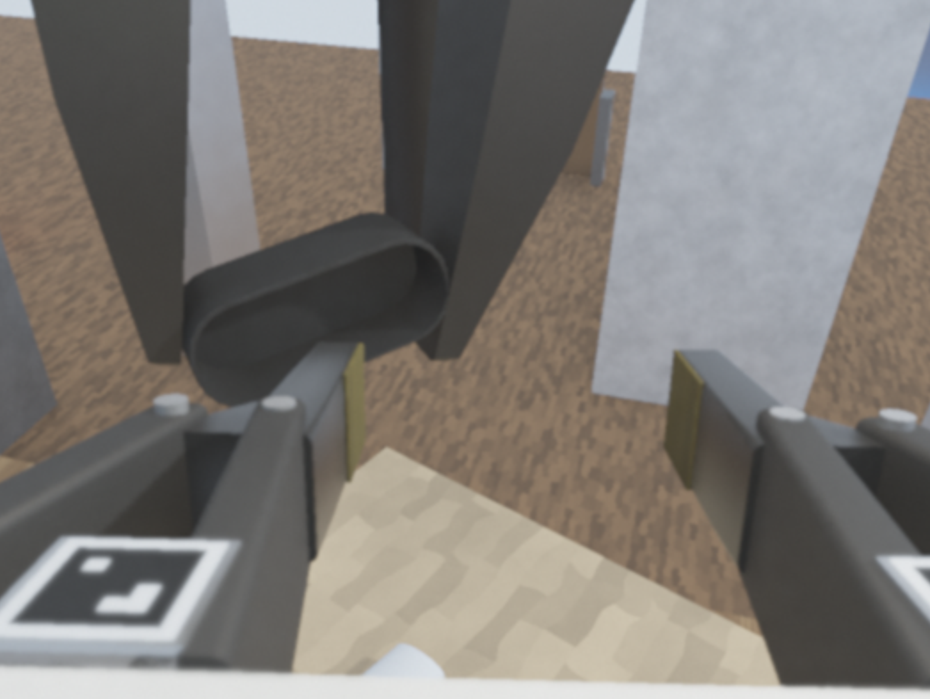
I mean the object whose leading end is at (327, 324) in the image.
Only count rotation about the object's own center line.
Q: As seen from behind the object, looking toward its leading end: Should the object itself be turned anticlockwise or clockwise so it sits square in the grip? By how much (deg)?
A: 22° anticlockwise
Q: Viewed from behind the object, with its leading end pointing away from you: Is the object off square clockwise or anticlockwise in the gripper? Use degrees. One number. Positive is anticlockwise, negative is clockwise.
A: -22
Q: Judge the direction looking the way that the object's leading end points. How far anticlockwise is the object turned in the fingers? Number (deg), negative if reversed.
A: -22
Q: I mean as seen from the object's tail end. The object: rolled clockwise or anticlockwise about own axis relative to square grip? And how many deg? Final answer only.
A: 22° clockwise
